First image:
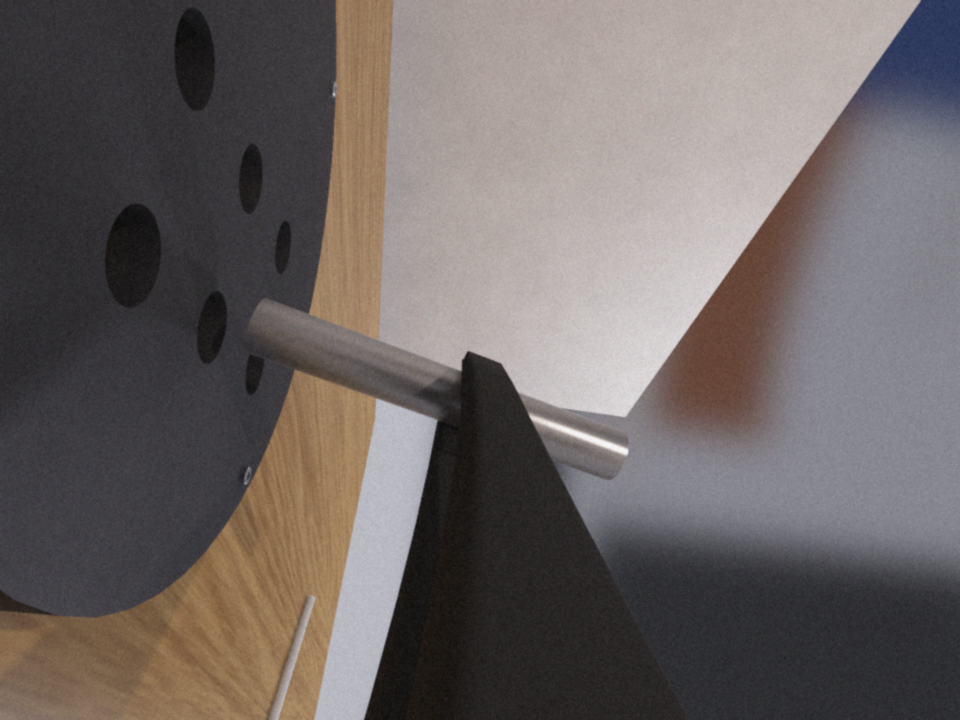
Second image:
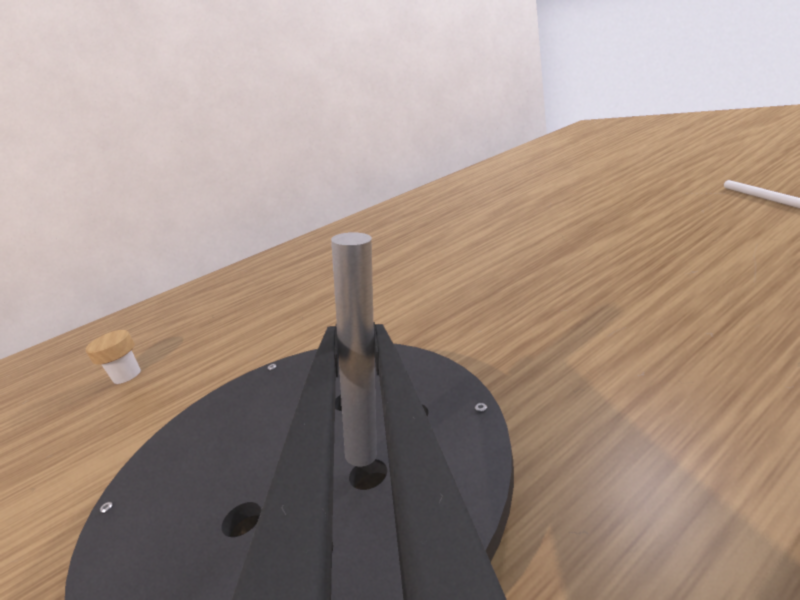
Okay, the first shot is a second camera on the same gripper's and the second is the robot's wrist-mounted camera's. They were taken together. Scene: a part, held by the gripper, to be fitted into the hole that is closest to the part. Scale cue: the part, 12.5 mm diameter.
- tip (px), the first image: [255, 324]
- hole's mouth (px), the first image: [212, 327]
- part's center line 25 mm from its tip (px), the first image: [366, 365]
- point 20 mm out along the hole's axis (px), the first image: [309, 341]
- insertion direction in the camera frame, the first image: [-0.98, -0.15, -0.11]
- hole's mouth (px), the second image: [368, 473]
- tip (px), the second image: [360, 454]
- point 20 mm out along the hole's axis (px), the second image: [355, 435]
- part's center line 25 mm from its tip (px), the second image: [358, 402]
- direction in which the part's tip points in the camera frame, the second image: [0.01, 0.90, 0.44]
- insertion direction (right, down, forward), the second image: [0.23, 0.87, 0.43]
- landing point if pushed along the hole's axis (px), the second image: [365, 468]
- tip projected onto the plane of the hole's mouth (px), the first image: [218, 319]

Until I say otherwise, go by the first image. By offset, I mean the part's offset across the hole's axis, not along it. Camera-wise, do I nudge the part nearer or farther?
nearer

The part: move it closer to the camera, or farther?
Closer

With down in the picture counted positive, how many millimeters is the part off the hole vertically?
-2 mm

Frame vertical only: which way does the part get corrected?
Toward the bottom

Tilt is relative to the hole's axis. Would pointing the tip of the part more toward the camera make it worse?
Yes

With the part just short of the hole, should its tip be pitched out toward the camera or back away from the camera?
Back away from the camera

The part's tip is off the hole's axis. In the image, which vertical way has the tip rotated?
Up

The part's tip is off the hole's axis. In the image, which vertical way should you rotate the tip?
Down
